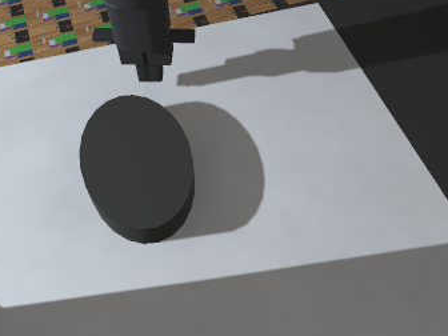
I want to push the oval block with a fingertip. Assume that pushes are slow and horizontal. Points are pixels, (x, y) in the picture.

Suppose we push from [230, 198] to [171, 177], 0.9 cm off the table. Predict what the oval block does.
It slides along with almost no turn.
